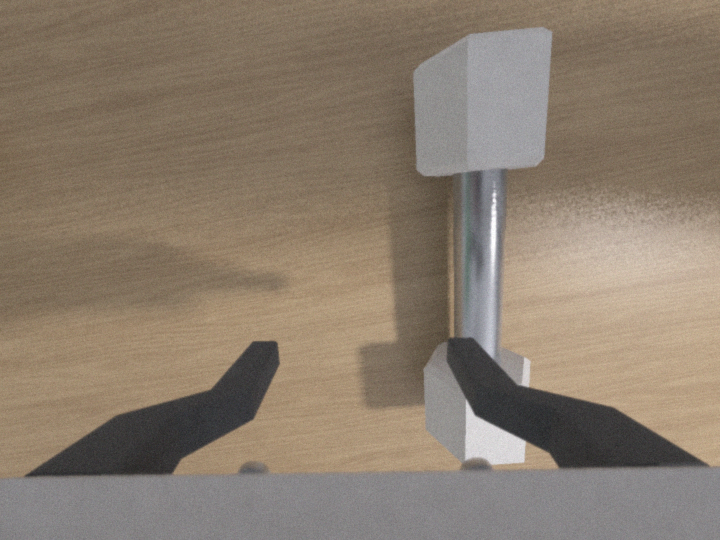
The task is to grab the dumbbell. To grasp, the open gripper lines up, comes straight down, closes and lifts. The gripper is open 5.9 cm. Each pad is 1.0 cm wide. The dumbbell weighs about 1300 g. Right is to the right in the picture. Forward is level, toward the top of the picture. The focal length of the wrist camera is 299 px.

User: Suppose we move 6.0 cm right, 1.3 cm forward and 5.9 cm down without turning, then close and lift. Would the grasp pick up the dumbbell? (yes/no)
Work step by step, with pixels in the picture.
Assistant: Open fingertips: [419, 273] and [531, 271]
Their height above the table: 2.1 cm
Way in: clear.
The fingers overlap it by 1.7 cm from their tips.
Width at the pads: 2.3 cm
Once gripped, the pads press on it head-on.
Weight: about 1300 g
Center of mass: [478, 273], 0.1 cm horizontally from the middle of where it's gripped
The pads can hold that.
Answer: yes

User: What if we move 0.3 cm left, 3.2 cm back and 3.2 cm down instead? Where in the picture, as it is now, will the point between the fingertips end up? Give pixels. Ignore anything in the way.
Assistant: [356, 377]

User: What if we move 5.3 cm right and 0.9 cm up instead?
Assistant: [526, 366]

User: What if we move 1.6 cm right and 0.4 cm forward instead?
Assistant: [407, 342]

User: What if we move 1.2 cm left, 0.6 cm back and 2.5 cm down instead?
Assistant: [334, 335]
